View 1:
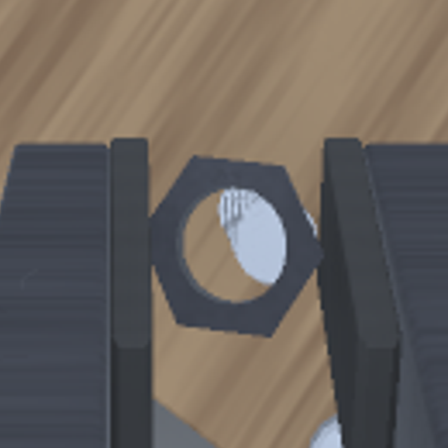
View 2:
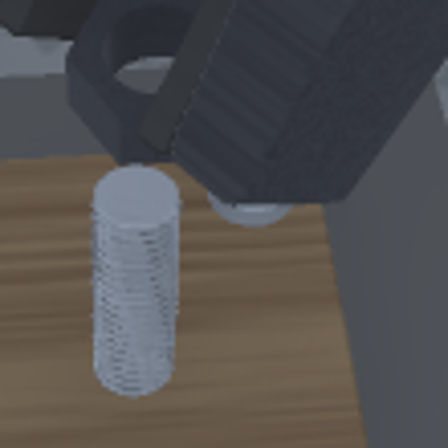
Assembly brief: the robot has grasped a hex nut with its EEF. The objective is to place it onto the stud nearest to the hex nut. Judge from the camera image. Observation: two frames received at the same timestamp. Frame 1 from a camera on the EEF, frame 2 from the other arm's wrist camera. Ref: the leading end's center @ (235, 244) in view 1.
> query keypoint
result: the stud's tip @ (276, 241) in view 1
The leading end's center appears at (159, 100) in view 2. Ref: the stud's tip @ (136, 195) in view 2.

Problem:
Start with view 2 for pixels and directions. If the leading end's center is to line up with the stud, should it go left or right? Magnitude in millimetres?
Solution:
1.3 mm left
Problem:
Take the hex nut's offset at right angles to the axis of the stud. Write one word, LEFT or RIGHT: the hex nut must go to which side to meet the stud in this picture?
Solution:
LEFT
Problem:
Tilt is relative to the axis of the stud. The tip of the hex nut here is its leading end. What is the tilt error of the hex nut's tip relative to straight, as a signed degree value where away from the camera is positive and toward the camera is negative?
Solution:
+10°
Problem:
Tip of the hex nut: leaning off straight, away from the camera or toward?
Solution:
Away
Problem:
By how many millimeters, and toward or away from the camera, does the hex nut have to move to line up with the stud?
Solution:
3.7 mm away from the camera.
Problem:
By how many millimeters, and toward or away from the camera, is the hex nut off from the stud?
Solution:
3.7 mm toward the camera.
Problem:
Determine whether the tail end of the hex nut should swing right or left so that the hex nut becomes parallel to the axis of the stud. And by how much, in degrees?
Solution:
1° right
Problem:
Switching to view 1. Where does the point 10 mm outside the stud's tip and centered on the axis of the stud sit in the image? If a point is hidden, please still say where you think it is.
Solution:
(290, 263)
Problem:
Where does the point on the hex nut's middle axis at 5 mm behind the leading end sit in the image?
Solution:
(231, 244)
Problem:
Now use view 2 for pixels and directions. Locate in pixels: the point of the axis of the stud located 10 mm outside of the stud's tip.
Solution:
(137, 85)
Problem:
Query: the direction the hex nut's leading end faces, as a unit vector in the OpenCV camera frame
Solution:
[0.09, 0.58, 0.81]
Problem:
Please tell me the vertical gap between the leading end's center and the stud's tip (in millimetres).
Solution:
12.4
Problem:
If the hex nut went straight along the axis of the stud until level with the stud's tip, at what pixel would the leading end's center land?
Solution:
(156, 236)
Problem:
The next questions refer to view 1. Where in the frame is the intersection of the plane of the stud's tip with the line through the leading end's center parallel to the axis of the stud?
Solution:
(223, 219)
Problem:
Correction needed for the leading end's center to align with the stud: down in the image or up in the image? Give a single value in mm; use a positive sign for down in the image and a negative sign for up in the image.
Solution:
1.5
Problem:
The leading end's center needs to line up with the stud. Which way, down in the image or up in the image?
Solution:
Down
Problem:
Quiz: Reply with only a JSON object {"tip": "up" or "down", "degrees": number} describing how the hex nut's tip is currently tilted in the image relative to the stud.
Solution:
{"tip": "down", "degrees": 7}
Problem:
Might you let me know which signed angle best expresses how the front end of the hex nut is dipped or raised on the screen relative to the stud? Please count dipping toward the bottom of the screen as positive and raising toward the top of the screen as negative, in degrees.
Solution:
+7°
